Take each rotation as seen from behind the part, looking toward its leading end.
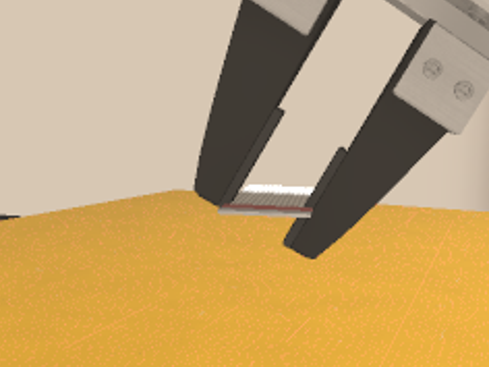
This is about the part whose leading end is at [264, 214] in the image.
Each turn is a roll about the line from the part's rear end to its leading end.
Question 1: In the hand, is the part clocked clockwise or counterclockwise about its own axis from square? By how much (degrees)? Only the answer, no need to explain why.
Clockwise, 29 degrees
